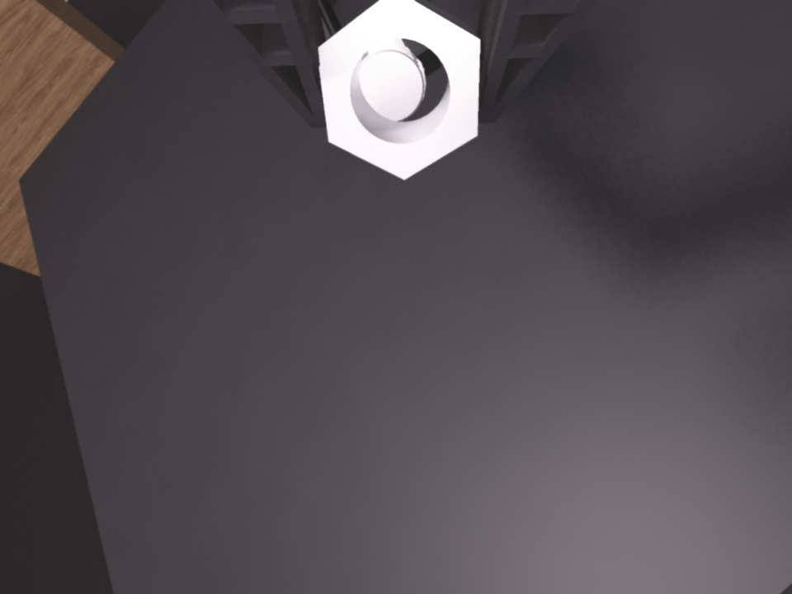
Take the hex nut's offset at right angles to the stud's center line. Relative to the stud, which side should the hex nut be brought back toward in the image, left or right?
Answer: Left
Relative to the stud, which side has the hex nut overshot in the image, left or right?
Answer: Right
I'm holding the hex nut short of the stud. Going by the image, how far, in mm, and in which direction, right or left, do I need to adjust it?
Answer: 4 mm, left
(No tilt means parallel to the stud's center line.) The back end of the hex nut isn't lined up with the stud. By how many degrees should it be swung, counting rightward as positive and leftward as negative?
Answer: +2°
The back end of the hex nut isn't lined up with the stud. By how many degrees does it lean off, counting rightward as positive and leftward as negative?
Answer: -2°
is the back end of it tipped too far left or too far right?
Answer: left
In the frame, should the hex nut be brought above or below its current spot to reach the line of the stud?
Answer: Below
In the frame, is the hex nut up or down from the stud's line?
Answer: It's up from the line in the frame.
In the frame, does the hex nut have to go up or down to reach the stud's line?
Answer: It has to go down in the frame.
